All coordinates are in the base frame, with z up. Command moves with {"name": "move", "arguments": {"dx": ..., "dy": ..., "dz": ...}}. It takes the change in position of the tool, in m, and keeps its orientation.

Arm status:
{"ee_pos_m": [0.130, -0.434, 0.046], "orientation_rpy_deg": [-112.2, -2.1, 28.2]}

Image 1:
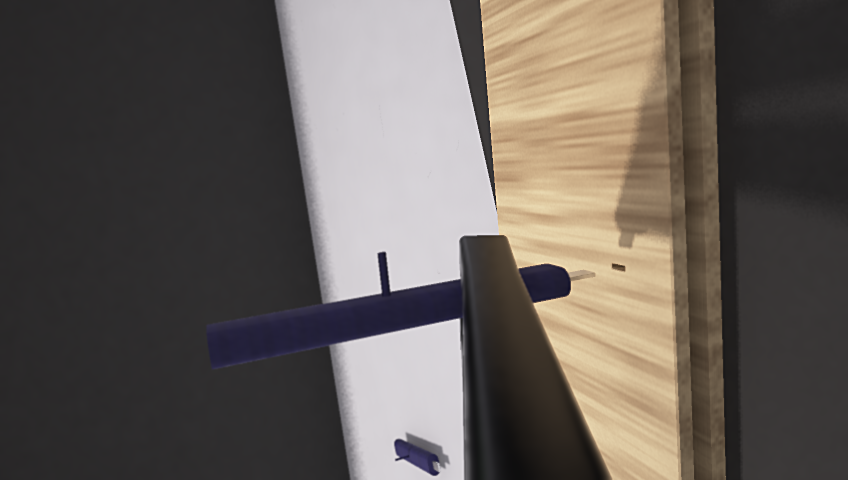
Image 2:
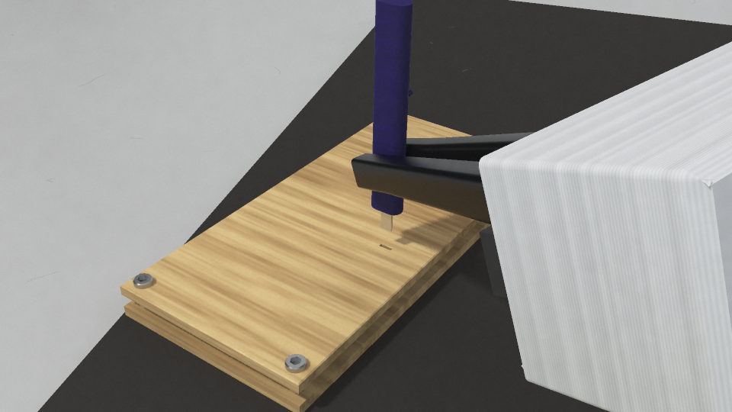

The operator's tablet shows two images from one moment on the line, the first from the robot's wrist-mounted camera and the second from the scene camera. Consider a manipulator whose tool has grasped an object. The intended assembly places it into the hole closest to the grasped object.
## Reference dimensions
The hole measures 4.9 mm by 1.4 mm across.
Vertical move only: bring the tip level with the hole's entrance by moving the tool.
{"name": "move", "arguments": {"dx": 0.000, "dy": 0.000, "dz": -0.008}}
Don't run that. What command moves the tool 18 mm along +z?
{"name": "move", "arguments": {"dx": 0.000, "dy": 0.000, "dz": 0.018}}
